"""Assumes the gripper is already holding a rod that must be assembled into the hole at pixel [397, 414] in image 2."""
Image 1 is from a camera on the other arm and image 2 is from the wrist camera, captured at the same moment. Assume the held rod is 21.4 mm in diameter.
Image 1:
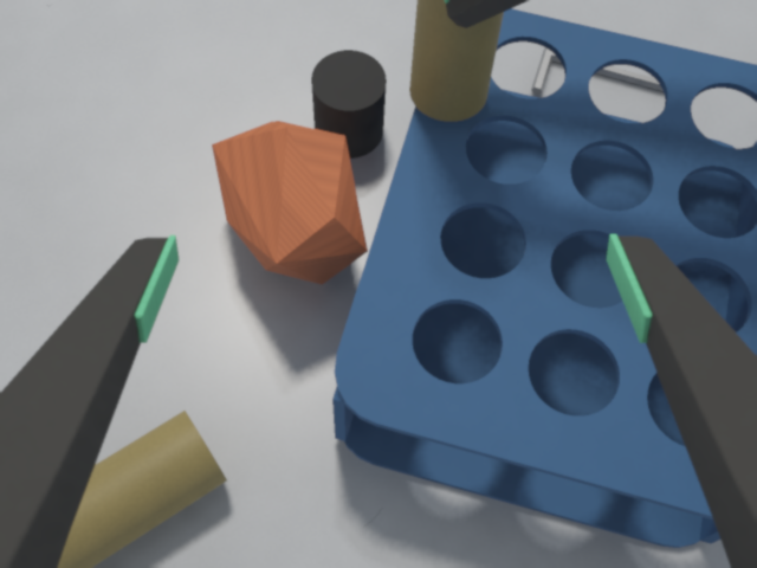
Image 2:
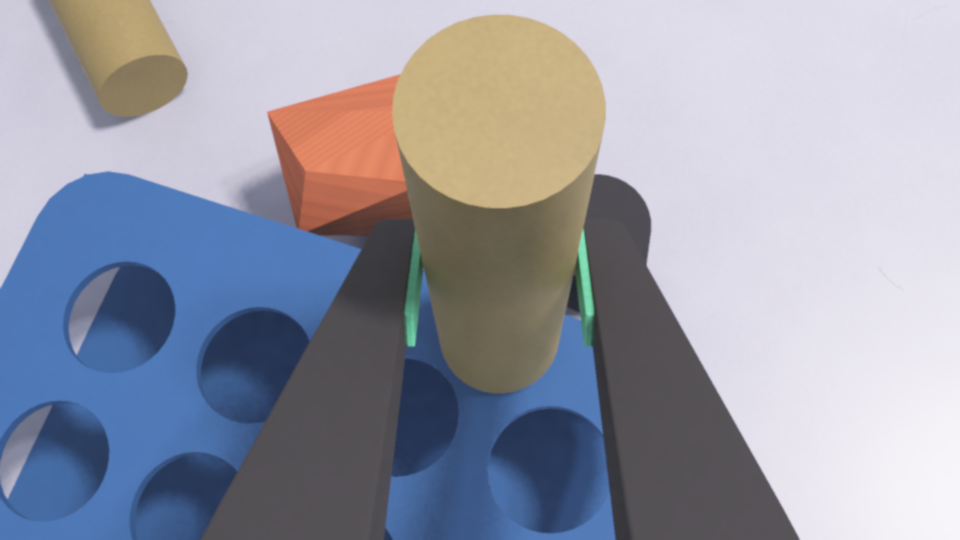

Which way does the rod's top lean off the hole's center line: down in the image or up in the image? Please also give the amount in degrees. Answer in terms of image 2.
down, 0.6 deg

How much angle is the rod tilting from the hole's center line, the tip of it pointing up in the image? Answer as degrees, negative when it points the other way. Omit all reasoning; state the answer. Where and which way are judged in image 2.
0.6

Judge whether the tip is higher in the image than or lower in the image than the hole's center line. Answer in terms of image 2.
higher

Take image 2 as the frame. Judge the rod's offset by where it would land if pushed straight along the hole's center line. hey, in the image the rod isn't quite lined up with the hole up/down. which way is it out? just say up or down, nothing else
up

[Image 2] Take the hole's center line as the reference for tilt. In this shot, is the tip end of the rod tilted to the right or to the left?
It's tilted to the left.

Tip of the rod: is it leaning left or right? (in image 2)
Left.

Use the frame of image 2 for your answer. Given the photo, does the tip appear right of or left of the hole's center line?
right

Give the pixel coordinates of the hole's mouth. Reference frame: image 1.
(506, 149)

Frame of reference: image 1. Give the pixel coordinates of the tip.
(448, 91)

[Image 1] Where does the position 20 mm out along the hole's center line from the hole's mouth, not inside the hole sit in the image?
(518, 103)

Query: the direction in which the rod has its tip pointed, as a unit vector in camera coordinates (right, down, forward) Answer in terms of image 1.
[-0.03, 0.51, 0.86]

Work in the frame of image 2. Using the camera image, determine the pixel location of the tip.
(499, 334)

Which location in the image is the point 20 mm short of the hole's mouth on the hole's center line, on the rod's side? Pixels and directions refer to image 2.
(376, 391)

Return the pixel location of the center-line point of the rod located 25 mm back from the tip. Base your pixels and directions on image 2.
(499, 294)

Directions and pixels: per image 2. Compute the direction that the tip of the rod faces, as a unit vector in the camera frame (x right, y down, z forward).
[0.02, 0.31, 0.95]

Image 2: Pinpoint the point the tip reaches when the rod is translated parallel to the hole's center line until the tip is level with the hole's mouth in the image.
(500, 337)

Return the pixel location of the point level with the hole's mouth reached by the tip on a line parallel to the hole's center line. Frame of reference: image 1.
(447, 95)
